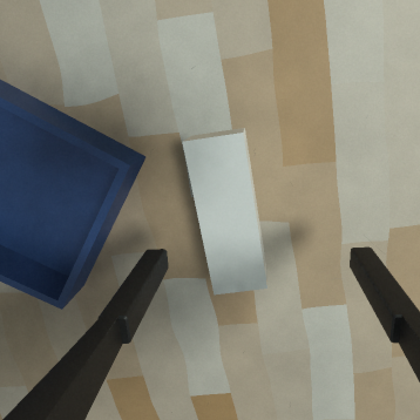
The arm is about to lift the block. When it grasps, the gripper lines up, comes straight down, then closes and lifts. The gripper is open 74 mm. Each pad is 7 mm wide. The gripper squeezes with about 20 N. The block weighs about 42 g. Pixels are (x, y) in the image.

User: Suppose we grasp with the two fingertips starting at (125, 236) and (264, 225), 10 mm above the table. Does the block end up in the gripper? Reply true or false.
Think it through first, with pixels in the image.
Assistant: Way in: clear.
The fingers overlap it by 11 mm from their tips.
Width at the pads: 28 mm
Once gripped, the pads press on it about 10° from head-on.
Weight: about 42 g
Center of mass: (229, 211), 9 mm horizontally from the middle of where it's gripped
The pads can hold that.
Answer: true
